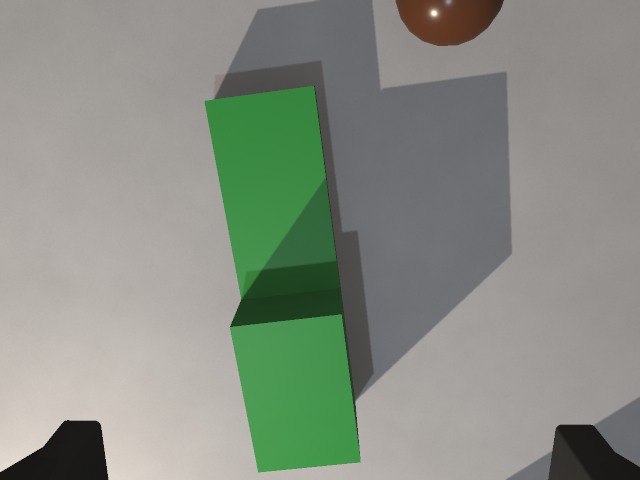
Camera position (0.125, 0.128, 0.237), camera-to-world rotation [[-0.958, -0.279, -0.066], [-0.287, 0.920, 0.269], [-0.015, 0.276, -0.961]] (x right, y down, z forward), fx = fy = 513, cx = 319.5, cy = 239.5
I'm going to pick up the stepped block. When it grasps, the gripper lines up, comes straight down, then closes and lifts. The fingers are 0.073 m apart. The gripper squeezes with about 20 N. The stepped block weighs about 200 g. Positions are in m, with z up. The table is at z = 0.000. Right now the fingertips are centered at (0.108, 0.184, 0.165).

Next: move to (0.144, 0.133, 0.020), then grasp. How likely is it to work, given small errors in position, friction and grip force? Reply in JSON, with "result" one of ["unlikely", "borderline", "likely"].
{"result": "unlikely"}

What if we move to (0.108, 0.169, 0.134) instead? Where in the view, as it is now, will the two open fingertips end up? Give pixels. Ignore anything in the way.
(178, 304) and (517, 306)

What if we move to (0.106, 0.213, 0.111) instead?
(175, 414) and (434, 416)

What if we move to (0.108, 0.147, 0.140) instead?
(193, 217) and (571, 218)
